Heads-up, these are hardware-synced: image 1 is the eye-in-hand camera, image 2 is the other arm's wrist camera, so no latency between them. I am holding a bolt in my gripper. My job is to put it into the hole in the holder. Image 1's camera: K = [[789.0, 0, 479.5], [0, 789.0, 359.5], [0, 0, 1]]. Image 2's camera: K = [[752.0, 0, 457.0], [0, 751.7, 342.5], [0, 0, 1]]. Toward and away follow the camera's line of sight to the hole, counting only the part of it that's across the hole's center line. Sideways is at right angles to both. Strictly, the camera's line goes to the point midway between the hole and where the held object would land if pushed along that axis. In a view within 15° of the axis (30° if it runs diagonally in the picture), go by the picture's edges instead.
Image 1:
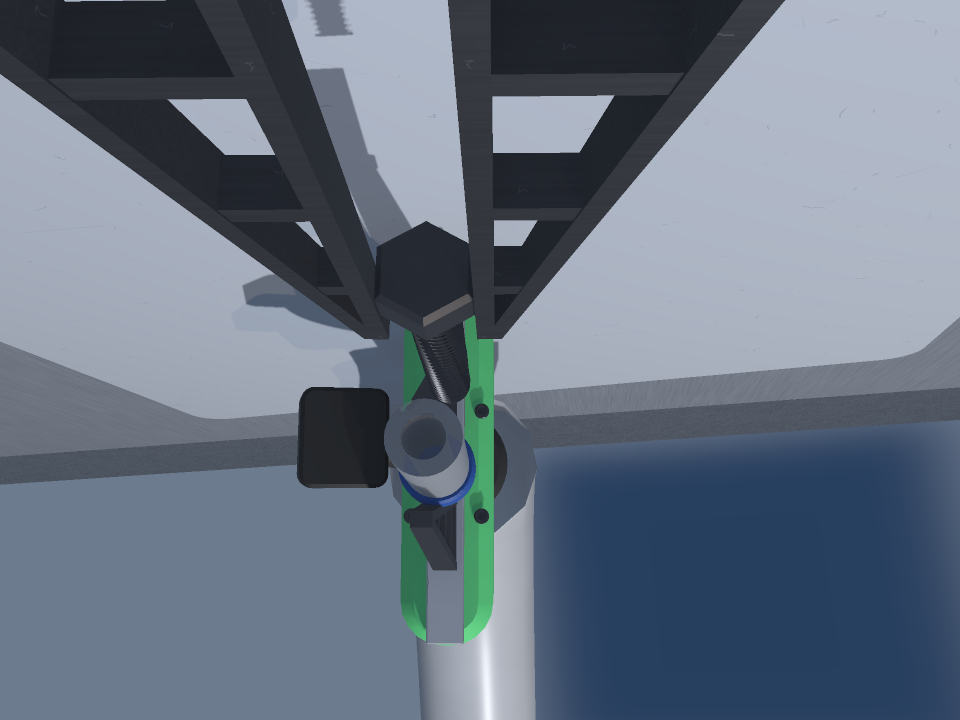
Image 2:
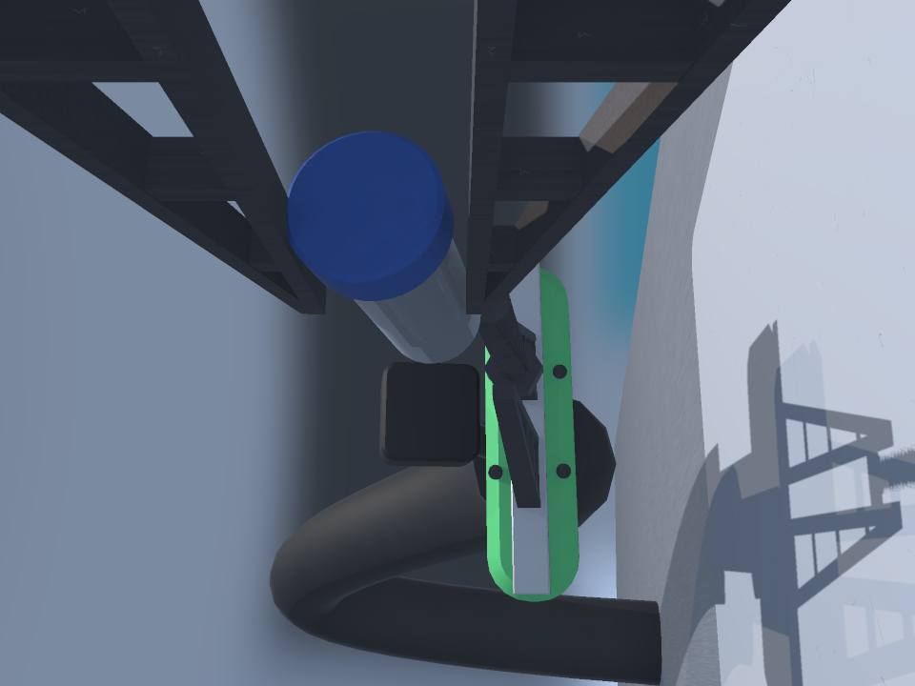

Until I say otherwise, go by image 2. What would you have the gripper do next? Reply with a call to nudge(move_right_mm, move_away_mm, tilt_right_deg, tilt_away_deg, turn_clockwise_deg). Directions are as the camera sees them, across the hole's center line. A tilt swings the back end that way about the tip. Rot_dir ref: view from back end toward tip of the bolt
nudge(-9.9, -2.0, 0, 0, 0)

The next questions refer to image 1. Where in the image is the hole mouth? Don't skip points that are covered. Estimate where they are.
(423, 437)

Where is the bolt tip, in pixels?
(450, 384)

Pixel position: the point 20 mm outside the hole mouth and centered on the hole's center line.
(413, 415)

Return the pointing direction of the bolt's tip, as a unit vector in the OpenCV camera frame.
[0.02, 0.29, 0.96]

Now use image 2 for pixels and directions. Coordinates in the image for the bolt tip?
(488, 301)

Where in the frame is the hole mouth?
(433, 317)

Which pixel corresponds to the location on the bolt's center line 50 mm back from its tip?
(513, 367)

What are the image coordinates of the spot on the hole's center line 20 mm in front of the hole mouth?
(452, 348)

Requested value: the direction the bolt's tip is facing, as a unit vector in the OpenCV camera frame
[-0.16, -0.27, -0.95]

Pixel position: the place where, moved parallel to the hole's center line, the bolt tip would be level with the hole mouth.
(481, 281)

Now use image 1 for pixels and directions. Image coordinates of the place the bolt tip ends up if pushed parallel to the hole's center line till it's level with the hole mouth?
(453, 397)

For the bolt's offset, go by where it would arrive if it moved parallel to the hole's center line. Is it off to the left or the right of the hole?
right

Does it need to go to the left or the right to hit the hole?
left
